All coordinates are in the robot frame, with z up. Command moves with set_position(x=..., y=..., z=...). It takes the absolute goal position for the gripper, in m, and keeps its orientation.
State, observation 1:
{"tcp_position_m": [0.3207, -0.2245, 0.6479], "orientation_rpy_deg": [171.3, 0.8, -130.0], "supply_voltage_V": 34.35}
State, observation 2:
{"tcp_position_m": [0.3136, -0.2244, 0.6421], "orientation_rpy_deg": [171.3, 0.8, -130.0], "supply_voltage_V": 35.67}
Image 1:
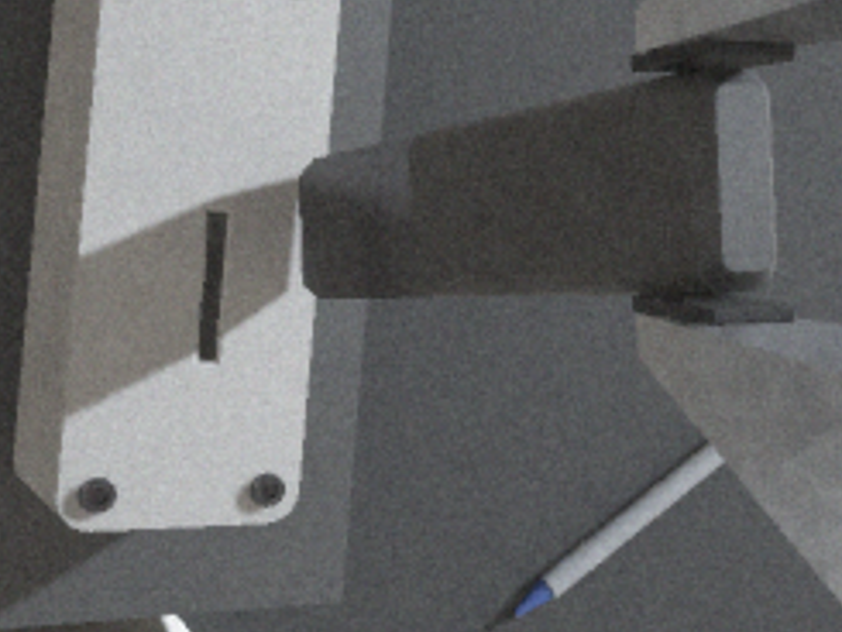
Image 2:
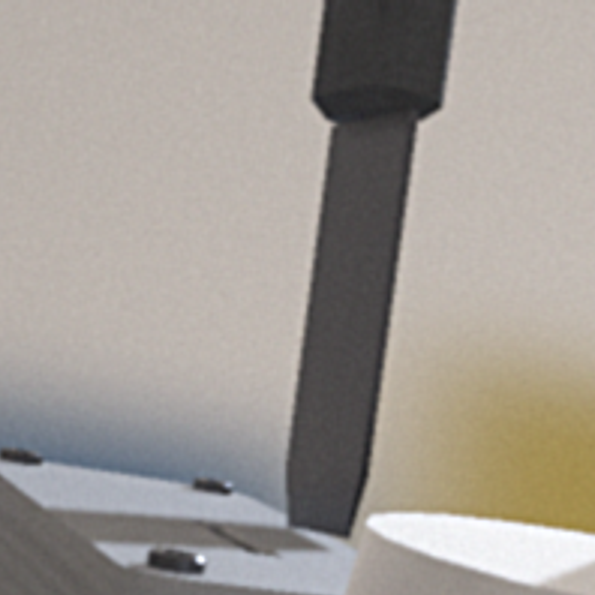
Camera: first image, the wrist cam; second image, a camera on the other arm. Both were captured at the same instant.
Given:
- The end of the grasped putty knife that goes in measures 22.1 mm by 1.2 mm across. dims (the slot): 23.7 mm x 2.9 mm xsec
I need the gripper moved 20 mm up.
set_position(x=0.3136, y=-0.2244, z=0.6621)
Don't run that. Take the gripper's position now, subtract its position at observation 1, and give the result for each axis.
[-0.0071, 0.0001, -0.0058]
